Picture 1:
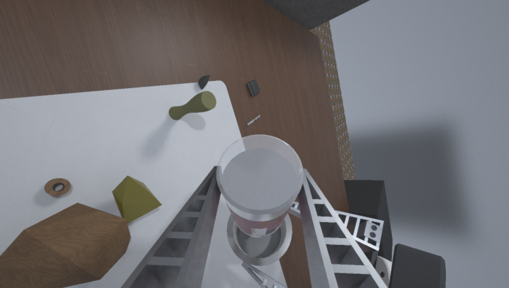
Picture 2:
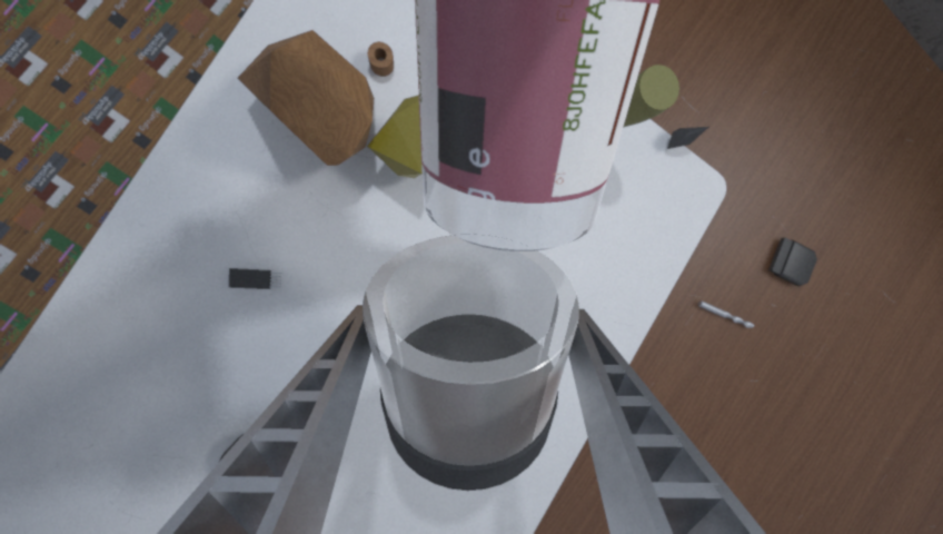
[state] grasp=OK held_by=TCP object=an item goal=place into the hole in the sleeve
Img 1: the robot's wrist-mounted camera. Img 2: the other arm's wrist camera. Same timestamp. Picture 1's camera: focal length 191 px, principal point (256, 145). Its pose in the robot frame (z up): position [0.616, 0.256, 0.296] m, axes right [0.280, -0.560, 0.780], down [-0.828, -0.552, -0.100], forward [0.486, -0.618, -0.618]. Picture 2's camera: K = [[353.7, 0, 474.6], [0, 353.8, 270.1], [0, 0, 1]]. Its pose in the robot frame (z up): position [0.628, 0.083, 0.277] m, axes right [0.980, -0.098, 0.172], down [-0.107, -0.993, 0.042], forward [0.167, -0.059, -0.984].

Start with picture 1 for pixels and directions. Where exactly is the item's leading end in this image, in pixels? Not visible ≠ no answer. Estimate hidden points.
(258, 209)
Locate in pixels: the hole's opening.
(259, 227)
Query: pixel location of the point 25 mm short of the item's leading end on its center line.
(258, 203)
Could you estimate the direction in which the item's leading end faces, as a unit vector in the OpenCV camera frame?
[0.00, 0.53, 0.85]
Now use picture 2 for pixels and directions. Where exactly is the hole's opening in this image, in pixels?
(471, 291)
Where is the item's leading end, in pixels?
(508, 207)
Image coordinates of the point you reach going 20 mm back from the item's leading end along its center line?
(515, 144)
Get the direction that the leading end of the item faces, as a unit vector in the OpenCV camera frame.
[-0.05, 0.79, 0.61]
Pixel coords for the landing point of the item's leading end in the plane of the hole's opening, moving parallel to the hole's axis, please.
(502, 278)
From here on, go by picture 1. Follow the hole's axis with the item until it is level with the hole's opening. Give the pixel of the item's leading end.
(258, 215)
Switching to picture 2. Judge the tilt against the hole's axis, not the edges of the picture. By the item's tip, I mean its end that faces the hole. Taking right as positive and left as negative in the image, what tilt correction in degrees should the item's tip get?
2°
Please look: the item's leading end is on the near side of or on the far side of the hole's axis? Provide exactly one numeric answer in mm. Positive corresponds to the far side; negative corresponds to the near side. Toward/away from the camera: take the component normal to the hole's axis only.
+8.0
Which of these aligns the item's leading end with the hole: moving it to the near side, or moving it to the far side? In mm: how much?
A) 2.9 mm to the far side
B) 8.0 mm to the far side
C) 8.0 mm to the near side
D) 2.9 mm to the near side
C
